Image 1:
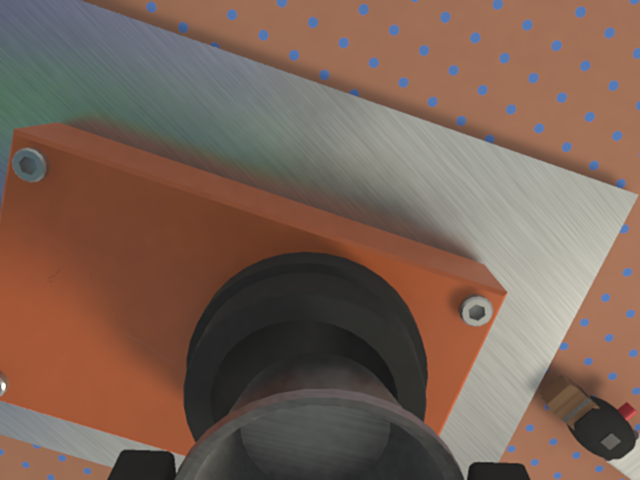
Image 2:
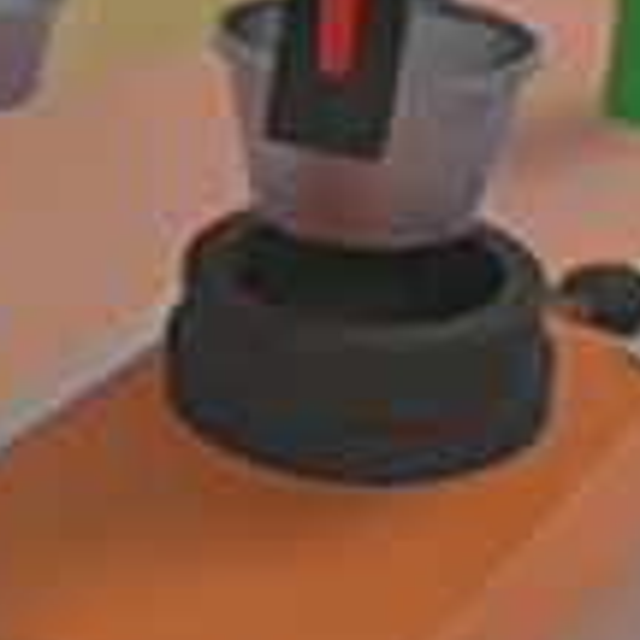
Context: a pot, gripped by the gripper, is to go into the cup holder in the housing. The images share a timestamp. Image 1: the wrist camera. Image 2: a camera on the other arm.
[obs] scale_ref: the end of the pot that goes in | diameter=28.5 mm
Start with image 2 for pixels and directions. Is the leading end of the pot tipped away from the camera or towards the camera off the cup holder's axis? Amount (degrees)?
towards, 2.8°
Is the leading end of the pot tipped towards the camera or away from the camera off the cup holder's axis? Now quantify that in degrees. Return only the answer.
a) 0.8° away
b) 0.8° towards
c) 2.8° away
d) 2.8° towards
d
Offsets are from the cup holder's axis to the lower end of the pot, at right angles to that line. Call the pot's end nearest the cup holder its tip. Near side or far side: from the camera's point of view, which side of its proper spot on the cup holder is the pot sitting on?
Far side
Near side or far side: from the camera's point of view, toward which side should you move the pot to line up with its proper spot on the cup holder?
Near side
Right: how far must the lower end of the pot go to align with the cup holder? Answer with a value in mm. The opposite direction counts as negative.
0.6
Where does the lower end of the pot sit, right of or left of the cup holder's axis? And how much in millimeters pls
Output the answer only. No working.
left, 0.6 mm
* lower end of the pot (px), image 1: (315, 424)
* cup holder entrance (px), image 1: (303, 406)
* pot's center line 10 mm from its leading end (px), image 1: (316, 462)
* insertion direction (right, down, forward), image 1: [0.03, -0.29, 0.96]
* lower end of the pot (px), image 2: (363, 206)
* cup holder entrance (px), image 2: (364, 264)
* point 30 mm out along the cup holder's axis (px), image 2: (379, 45)
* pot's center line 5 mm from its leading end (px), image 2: (366, 170)
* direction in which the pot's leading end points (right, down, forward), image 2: [-0.05, 0.95, 0.29]
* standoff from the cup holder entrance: 6.9 mm
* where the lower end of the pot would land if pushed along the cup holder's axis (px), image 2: (360, 255)
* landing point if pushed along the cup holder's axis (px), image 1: (316, 401)
